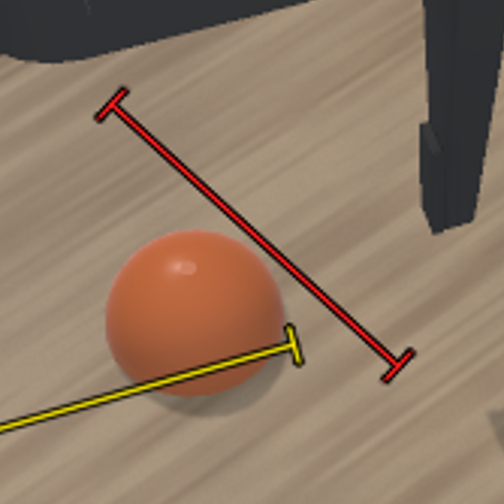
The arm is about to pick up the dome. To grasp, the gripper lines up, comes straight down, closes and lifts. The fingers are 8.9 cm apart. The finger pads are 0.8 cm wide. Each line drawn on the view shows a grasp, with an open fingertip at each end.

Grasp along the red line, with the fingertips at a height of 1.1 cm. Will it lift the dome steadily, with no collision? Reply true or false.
false
